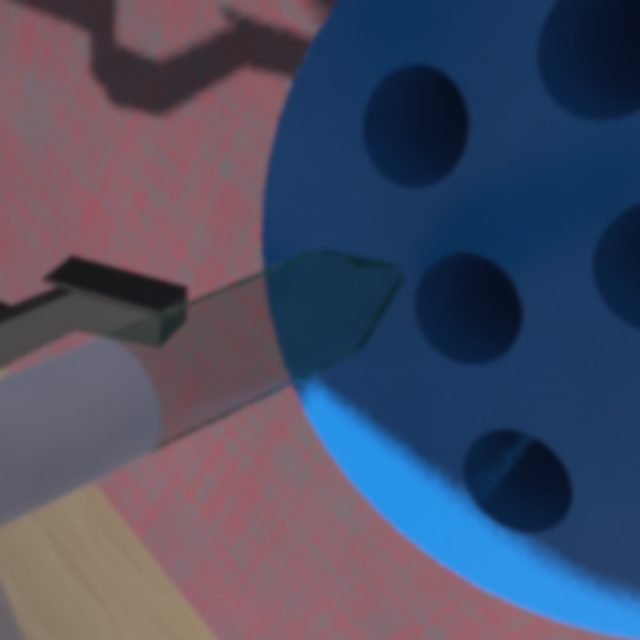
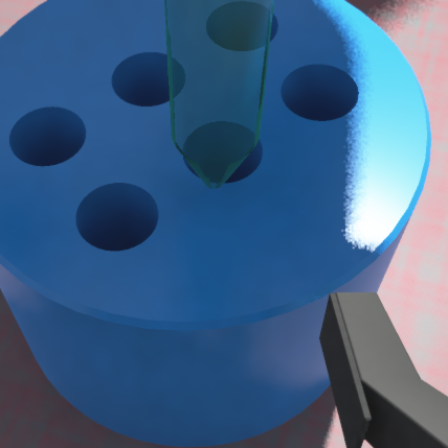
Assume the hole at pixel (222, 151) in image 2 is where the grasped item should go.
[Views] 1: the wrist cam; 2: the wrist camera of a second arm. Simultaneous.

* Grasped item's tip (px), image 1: (391, 276)
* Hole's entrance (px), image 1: (465, 310)
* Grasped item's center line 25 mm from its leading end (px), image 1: (274, 328)
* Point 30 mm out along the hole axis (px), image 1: (326, 379)
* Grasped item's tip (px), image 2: (214, 180)
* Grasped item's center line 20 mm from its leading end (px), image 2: (216, 108)
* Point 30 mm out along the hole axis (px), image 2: (227, 35)
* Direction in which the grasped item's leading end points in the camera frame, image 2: [0.06, 0.46, 0.89]
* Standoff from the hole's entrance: 3.7 mm
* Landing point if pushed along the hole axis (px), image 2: (213, 192)
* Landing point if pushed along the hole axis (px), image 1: (408, 268)
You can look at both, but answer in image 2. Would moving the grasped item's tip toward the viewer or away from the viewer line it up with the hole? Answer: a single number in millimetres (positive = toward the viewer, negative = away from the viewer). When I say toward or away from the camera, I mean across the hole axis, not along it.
-10.7
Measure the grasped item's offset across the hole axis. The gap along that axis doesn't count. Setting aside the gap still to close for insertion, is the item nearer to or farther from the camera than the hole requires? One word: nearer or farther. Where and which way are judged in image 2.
nearer
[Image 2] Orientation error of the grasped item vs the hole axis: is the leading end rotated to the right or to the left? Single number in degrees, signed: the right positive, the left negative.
0
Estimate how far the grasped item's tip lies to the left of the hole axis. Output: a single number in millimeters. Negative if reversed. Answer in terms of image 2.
1.5
